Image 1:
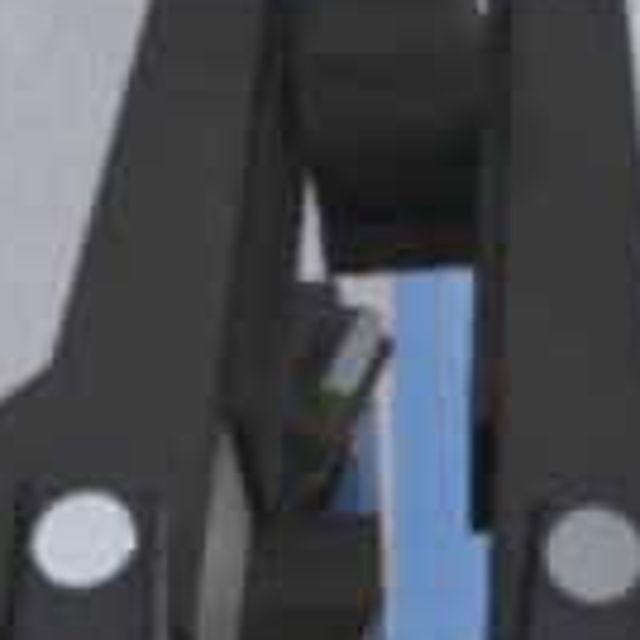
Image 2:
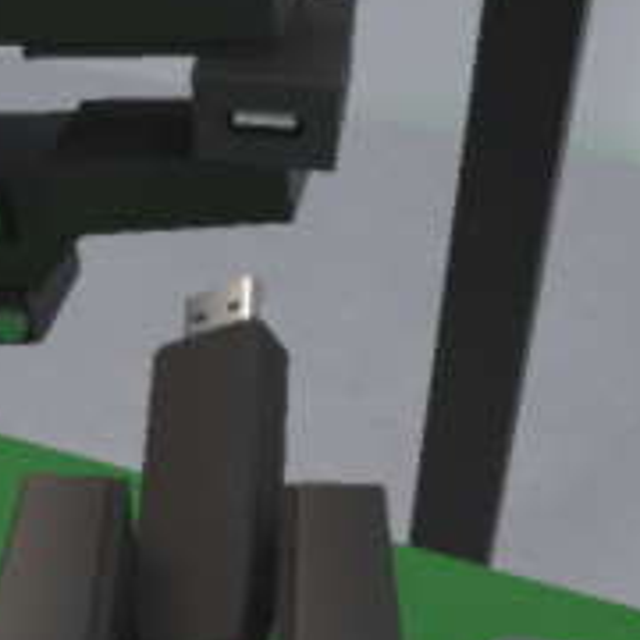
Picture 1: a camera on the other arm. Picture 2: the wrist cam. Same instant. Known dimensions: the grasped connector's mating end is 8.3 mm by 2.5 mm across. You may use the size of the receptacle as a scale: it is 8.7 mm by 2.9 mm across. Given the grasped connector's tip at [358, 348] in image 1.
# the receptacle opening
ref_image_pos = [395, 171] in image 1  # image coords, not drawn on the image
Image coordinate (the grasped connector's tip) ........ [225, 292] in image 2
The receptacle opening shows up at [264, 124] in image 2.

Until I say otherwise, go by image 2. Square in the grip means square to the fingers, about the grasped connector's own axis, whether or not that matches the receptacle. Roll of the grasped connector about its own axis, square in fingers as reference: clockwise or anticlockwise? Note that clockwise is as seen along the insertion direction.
anticlockwise

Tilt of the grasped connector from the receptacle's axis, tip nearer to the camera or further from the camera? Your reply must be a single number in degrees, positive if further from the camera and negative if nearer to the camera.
-15

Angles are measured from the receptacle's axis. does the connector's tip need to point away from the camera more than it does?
yes

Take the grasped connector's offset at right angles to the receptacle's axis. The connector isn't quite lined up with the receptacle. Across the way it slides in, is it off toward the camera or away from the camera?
away

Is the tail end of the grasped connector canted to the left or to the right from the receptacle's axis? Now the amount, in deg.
right, 8°

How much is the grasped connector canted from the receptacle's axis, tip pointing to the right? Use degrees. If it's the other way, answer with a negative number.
-8

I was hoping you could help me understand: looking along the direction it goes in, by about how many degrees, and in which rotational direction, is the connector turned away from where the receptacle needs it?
28° counterclockwise

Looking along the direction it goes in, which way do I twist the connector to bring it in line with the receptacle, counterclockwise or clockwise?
Twist it 28° clockwise.
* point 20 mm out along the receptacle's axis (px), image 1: [402, 299]
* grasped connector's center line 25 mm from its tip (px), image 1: [291, 439]
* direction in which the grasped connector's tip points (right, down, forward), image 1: [0.32, -0.44, -0.84]
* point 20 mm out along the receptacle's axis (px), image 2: [240, 216]
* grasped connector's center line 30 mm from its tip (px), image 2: [207, 563]
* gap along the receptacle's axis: 28 mm
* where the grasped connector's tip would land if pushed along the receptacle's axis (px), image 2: [259, 157]
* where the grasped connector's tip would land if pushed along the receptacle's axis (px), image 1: [338, 180]

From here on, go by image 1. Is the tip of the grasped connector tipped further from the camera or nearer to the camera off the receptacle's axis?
nearer

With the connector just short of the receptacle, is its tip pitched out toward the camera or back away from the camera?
Out toward the camera
